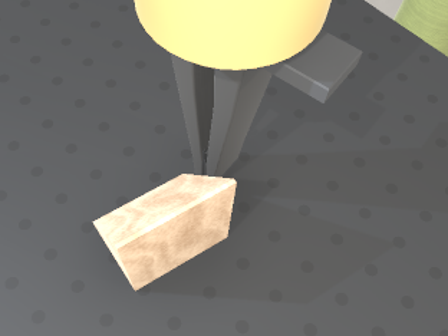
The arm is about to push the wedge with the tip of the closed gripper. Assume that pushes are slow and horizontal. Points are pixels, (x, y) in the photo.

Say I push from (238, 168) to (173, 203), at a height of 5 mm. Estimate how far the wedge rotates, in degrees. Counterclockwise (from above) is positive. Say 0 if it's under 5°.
23
